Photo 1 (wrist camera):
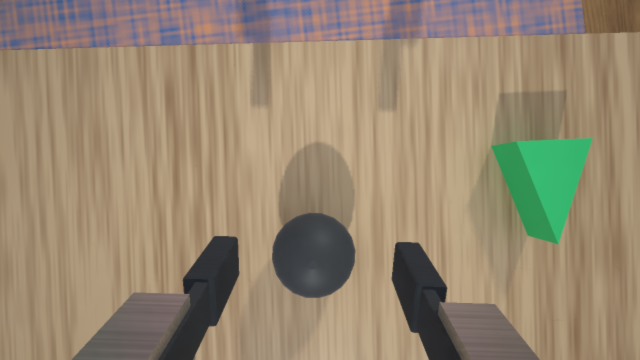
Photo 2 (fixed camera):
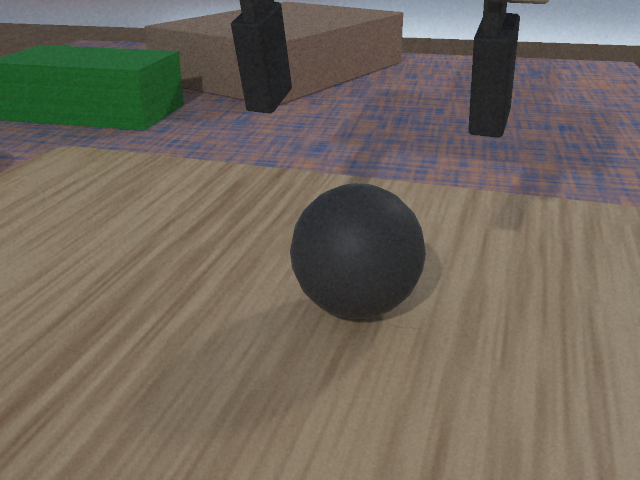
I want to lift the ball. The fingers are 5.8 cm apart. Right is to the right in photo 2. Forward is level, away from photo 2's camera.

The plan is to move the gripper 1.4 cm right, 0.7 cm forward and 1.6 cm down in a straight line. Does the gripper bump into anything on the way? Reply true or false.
false
